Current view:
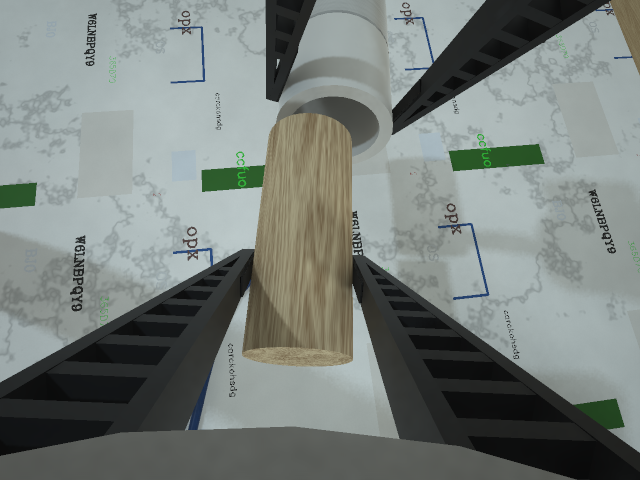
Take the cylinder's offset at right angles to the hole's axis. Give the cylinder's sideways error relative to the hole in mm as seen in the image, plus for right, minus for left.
-8.8 mm
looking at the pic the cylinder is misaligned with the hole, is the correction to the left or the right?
to the right
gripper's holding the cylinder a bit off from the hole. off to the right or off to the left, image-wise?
to the left
